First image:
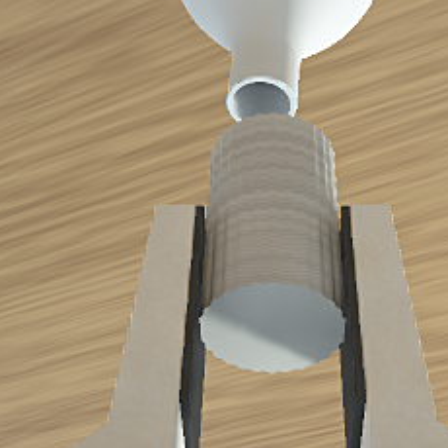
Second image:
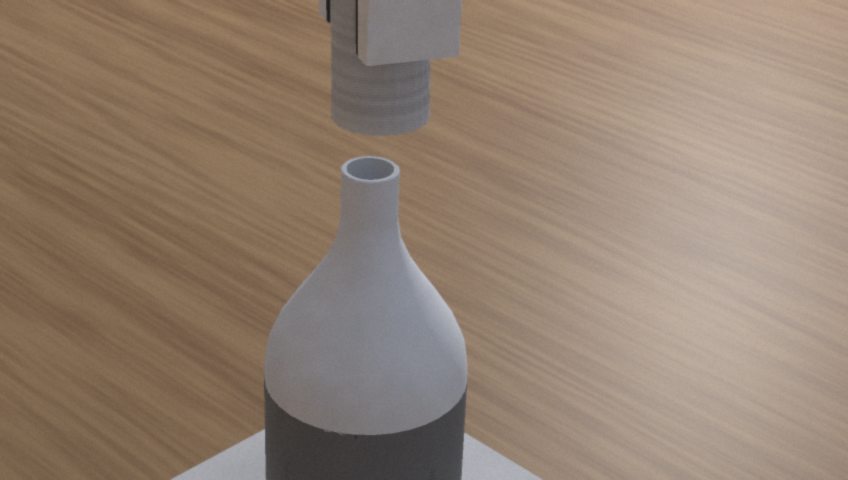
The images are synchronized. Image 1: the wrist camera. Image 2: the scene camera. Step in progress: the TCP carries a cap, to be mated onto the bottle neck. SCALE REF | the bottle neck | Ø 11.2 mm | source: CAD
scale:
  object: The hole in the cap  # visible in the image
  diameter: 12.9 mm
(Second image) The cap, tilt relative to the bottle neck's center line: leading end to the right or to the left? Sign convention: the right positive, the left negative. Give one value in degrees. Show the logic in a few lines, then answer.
Leading end at (380, 117)
10 mm back along its center line: (380, 67)
If it were straight, that would be at (381, 68)
The difference has a component of 1.0 px to the left
At about 5.37 px/mm, that's 1.0 / 5.37 = 0.2 mm
Its back end leans asin(0.2 / 10) = 1° that way, so its leading end points to the right
=> 1

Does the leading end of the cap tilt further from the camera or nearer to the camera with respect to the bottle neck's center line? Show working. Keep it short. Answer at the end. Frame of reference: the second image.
Leading end at (380, 117)
10 mm back along its center line: (380, 67)
If it were straight, that would be at (381, 68)
The difference has a component of 1.1 px further from the camera
At about 2.14 px/mm, that's 1.1 / 2.14 = 0.5 mm
Its back end leans asin(0.5 / 10) = 3° that way, so its leading end points nearer to the camera
=> Nearer

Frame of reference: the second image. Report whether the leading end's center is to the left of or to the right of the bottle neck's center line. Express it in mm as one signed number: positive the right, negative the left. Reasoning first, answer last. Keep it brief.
Leading end at (380, 117), bottle neck at (370, 168)
Gap along the axis ≈ 9.5 mm
Pushed straight on, it lands at (379, 161)
Its miss has a component of 9.1 px to the right
Scale that way ≈ 5.23 px/mm
Offset = 9.1 / 5.23 = 1.7 mm
=> 1.7

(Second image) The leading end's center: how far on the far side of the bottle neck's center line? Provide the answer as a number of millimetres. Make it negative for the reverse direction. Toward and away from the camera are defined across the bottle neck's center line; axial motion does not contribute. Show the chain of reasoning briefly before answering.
The second image: leading end at (380, 117), bottle neck at (370, 168)
The first image: leading end at (272, 159), bottle neck at (261, 104)
Let g be the gap along the axis, d the offset away from the second image's camera, and s the offset to the right in the second image
s ≈ 1.7 mm
In the second image it looks 9.8 mm out along the axis: 0.89 g + 0.45 d = 9.8
In the first image it looks 2.5 mm across the axis (right is positive): 0.97 d - 0.23 s = 2.5
Solving: g = 9.5 mm, d = 3.0 mm
=> 3.0
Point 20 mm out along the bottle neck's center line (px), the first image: (251, 197)
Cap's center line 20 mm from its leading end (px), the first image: (272, 264)
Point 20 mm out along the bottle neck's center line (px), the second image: (372, 72)
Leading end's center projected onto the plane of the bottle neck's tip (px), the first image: (275, 117)

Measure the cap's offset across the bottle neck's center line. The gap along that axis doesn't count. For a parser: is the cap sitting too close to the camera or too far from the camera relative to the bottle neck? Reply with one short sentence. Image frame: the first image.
It is too far from the camera.
